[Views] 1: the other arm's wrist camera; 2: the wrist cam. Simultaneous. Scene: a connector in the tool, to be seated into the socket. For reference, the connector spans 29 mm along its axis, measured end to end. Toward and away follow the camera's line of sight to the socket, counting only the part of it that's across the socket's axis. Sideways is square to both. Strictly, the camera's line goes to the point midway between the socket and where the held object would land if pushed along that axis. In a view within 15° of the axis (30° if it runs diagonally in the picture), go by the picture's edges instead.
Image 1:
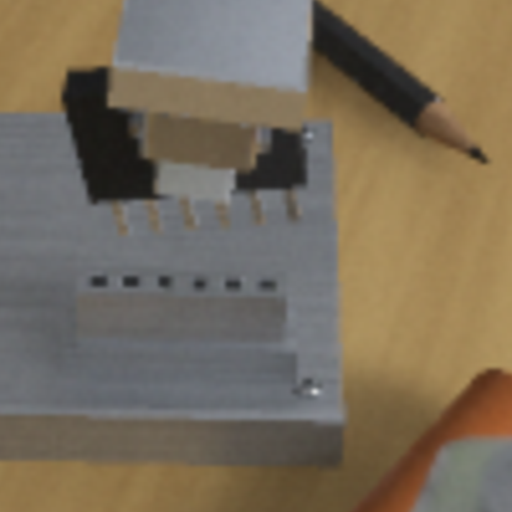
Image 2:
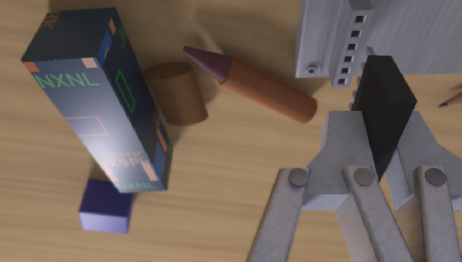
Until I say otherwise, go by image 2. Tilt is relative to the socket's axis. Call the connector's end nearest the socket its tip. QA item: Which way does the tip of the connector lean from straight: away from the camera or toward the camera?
The tip leans 10° away from the camera.

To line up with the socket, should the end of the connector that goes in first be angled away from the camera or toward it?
toward

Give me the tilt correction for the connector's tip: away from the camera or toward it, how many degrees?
Toward the camera, 10°

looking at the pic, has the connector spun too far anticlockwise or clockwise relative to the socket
clockwise

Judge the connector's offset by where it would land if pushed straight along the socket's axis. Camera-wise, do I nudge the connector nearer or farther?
nearer

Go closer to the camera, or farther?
Closer.

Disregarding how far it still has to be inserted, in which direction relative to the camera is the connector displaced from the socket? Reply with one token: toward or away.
away

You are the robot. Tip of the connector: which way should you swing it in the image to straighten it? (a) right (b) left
a

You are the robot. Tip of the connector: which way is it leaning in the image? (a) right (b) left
b

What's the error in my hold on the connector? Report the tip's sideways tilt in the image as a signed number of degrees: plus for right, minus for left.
-3°
